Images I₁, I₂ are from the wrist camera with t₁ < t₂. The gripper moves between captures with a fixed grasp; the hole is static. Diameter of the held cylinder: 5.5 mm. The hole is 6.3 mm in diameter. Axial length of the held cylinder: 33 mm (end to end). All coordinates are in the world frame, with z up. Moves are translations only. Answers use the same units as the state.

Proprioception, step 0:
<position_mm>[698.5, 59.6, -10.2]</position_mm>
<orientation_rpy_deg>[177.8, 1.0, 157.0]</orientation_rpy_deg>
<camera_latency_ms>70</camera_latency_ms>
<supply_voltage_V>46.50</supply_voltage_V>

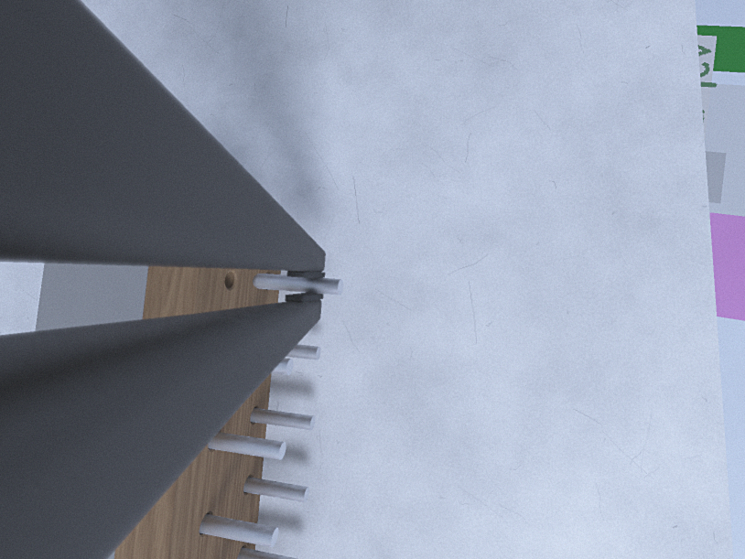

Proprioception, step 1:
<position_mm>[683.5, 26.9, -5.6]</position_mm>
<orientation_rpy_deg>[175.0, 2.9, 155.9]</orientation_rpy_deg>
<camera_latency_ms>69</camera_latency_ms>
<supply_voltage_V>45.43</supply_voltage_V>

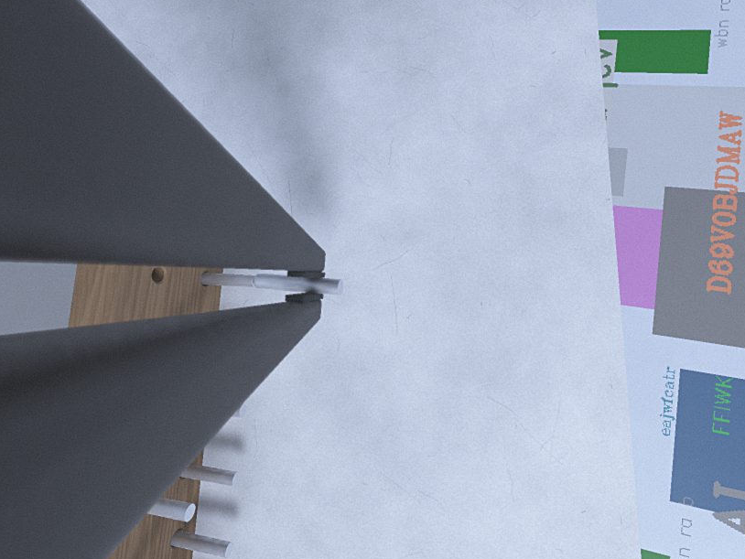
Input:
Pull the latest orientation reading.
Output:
[175.0, 2.9, 155.9]
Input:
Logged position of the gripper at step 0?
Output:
[698.5, 59.6, -10.2]
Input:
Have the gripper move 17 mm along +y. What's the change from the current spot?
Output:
[0.0, 17.0, 0.0]
